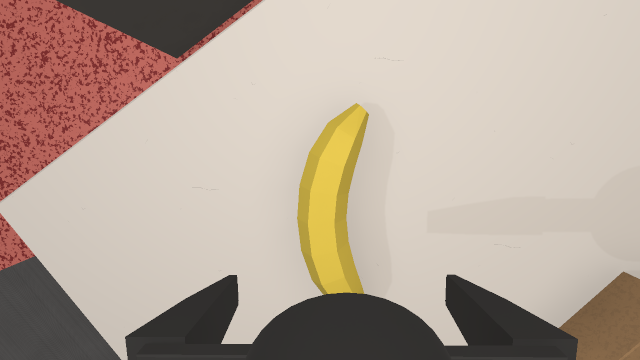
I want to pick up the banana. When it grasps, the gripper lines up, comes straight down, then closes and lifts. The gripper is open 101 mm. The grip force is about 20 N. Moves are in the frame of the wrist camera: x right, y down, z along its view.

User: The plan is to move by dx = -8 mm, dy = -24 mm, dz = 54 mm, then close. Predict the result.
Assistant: The fingers miss it, and close on air.

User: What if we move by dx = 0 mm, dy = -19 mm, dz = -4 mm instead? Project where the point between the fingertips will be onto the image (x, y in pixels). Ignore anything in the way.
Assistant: [341, 252]

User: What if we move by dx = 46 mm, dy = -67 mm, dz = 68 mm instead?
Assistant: [400, 159]
